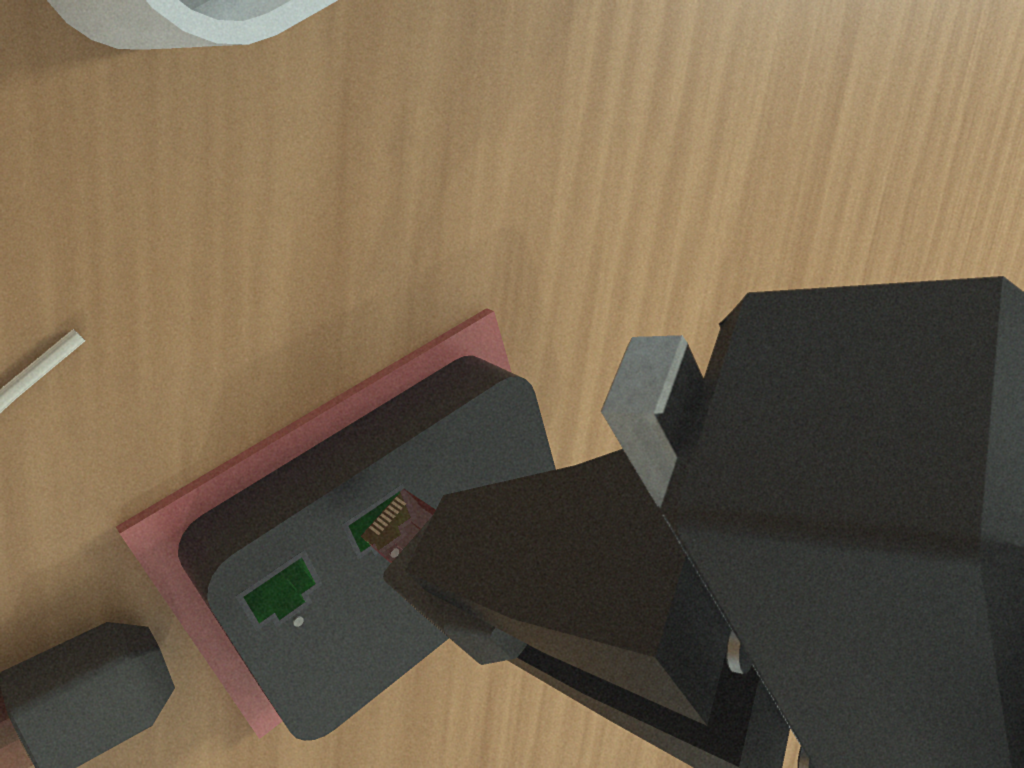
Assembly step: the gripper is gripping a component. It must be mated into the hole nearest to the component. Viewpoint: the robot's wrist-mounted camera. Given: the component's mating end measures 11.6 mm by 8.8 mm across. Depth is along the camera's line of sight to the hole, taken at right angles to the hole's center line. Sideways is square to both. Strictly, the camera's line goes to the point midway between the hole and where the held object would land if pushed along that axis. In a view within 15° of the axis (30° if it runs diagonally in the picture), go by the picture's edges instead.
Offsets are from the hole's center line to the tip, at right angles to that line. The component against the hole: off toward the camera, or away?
toward the camera
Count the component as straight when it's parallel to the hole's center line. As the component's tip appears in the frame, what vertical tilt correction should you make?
Tip tilted up
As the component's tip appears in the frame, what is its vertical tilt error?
Tip tilted down
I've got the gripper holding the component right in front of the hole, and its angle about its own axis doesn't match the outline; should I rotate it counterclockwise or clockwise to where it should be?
Rotate it 17° clockwise.
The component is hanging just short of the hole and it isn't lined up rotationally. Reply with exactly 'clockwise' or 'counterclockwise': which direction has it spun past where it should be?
counterclockwise
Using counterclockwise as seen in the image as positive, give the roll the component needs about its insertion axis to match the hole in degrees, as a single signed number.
-17
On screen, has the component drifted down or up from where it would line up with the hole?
Up
